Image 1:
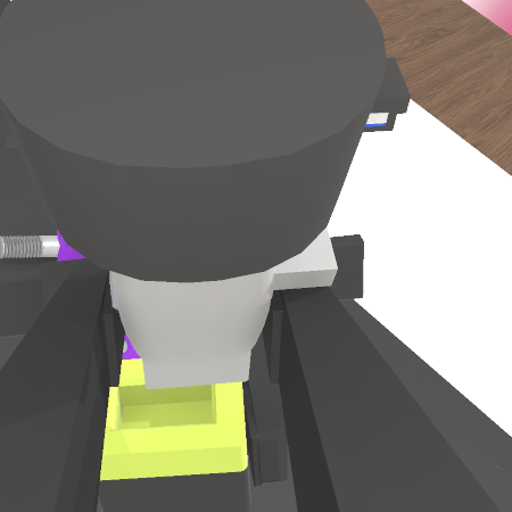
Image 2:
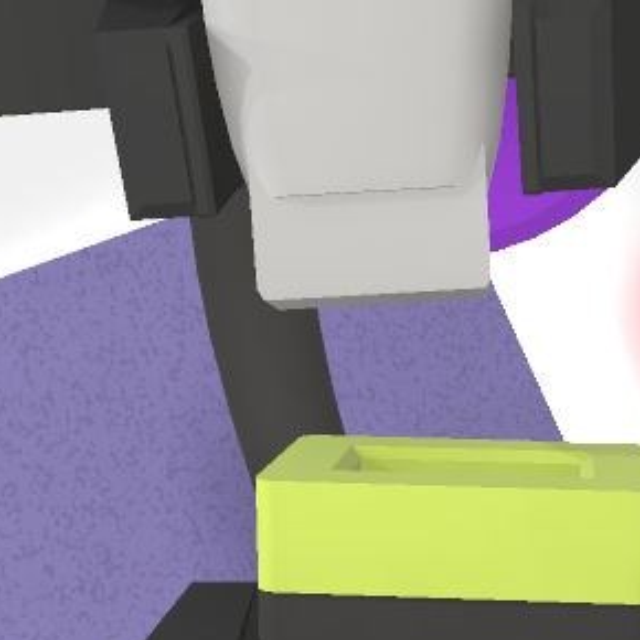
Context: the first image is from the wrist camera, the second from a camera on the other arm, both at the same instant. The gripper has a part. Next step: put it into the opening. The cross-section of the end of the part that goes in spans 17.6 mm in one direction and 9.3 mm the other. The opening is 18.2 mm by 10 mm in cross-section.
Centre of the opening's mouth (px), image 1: x=163, y=401
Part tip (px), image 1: x=195, y=363
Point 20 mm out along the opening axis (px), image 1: x=148, y=331
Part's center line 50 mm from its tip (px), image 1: x=190, y=150
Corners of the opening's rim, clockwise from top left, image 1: x=117, y=383, x=210, y=377, x=211, y=420, x=113, y=426
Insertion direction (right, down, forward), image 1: [0.09, 0.72, 0.69]
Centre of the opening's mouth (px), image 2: x=466, y=460
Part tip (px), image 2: x=378, y=299
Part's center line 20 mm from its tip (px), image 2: x=361, y=30
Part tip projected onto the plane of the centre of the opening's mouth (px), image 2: x=378, y=455
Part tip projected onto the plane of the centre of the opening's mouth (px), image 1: x=201, y=405
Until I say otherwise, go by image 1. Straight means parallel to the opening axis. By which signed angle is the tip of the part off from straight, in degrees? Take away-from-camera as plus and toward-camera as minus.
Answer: +9°
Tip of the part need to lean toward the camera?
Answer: Yes
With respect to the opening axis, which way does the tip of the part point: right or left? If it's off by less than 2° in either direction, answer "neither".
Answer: Left
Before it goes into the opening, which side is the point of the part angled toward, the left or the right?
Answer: It's angled toward the left.
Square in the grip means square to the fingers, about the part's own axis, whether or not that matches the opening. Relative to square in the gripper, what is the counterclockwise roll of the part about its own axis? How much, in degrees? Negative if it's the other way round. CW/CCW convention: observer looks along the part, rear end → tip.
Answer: 4
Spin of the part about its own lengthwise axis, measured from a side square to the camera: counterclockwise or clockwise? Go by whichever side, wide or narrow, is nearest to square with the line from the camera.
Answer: Counterclockwise
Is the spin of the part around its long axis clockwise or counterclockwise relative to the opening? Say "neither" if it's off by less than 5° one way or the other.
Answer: neither
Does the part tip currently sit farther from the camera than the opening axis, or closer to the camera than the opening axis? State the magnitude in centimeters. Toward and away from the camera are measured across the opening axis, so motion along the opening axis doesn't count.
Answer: Closer, 0.25 cm
